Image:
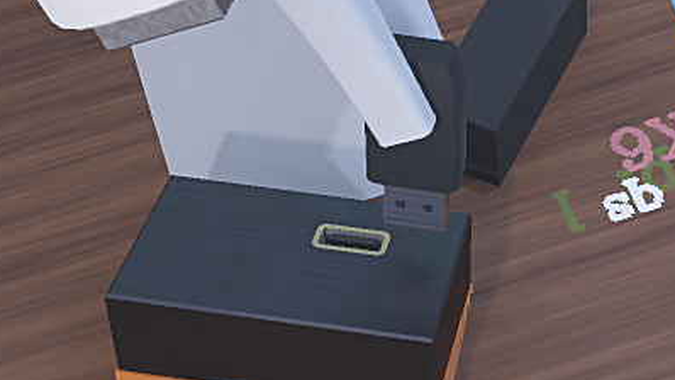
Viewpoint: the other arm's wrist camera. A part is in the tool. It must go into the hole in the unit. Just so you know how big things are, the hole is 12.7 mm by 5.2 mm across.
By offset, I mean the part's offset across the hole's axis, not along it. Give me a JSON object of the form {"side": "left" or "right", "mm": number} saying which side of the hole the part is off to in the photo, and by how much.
{"side": "right", "mm": 13}

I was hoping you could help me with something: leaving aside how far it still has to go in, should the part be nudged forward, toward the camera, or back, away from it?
back

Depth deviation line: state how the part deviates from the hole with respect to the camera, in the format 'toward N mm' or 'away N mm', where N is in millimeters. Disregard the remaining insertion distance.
toward 4 mm
